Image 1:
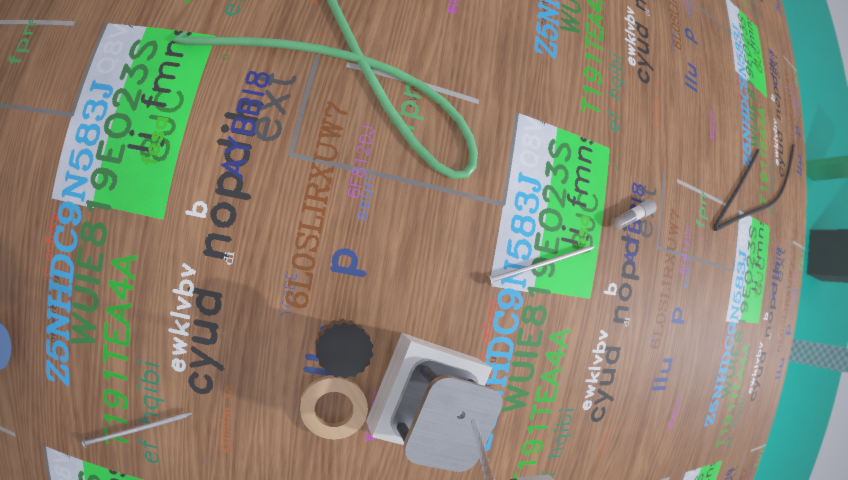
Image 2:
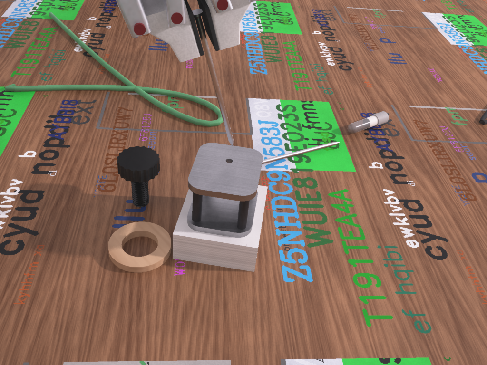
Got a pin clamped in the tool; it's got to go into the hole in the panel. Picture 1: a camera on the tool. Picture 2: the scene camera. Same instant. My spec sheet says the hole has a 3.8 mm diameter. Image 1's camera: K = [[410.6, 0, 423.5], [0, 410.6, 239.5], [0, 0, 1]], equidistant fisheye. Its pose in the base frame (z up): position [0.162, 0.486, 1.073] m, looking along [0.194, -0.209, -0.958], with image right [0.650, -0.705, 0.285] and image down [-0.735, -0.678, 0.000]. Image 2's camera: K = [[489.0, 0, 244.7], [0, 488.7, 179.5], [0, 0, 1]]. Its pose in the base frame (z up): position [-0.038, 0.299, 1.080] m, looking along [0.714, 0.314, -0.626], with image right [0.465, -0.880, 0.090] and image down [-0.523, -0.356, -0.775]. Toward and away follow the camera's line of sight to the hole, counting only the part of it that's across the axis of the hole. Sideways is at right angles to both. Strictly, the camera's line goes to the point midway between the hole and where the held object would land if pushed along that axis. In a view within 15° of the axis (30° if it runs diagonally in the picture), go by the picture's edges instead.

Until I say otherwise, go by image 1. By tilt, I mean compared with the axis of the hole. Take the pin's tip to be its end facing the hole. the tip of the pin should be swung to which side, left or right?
left
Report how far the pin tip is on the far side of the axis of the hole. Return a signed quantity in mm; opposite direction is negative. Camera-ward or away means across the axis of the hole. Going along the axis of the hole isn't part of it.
0
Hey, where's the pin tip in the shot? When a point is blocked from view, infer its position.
(472, 418)
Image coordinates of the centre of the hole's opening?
(461, 415)
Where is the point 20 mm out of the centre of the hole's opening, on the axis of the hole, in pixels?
(480, 435)
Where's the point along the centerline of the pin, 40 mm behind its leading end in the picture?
(486, 469)
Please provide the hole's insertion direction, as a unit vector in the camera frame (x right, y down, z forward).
[-0.29, 0.00, 0.96]
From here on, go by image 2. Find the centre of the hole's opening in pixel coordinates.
(229, 160)
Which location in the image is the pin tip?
(232, 145)
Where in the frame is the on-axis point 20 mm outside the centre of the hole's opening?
(231, 129)
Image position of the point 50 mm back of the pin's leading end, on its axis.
(210, 62)
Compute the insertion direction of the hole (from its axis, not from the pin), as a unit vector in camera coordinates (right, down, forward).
[-0.09, 0.77, 0.63]
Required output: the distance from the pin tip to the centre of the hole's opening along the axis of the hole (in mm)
8 mm
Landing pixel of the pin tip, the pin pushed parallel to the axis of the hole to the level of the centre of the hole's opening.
(231, 158)
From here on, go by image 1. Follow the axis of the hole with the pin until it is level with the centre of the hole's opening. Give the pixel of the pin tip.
(465, 410)
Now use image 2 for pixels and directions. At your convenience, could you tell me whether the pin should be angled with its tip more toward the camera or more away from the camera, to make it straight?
Toward
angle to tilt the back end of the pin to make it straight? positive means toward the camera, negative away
-5°
